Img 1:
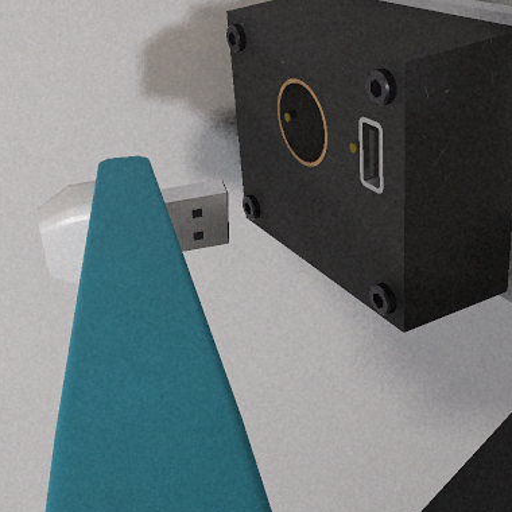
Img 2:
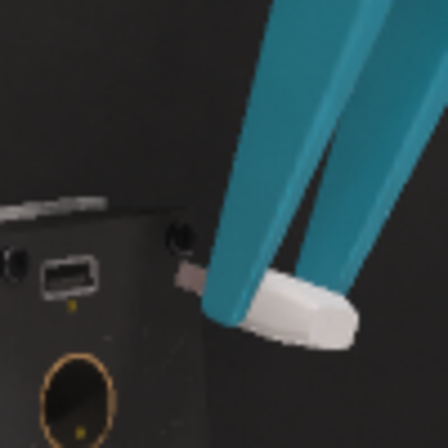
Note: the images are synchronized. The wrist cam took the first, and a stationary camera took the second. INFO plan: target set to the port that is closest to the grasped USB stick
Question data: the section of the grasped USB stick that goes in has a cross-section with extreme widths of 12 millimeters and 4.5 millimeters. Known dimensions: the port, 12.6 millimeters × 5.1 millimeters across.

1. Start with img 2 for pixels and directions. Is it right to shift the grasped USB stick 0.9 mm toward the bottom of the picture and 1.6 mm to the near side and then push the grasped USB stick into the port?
No. Tilt the grasped USB stick's back end 14° toward the top of the picture, pivoting on its leading end. Twist it 14° counterclockwise, as seen from its back end. Then make that move, and guide it straight in.

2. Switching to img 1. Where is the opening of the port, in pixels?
(371, 155)

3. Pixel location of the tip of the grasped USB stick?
(225, 211)

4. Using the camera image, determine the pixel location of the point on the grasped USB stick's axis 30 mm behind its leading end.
(61, 240)

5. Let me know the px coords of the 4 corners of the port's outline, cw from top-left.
(362, 121), (379, 128), (379, 189), (363, 180)

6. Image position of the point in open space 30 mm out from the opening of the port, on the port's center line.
(234, 198)

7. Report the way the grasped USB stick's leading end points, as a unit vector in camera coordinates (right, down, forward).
[0.98, -0.17, 0.08]

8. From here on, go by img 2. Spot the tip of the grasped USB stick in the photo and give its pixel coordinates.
(198, 276)

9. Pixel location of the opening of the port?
(68, 277)

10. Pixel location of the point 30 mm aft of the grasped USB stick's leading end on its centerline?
(320, 322)

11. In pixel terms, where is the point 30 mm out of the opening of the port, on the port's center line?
(183, 280)

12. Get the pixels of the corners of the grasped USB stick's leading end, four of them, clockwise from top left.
(181, 260), (223, 268), (216, 292), (174, 284)

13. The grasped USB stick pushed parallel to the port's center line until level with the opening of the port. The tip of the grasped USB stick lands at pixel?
(75, 272)

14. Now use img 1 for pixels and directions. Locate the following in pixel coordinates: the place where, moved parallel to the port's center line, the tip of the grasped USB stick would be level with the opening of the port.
(373, 164)
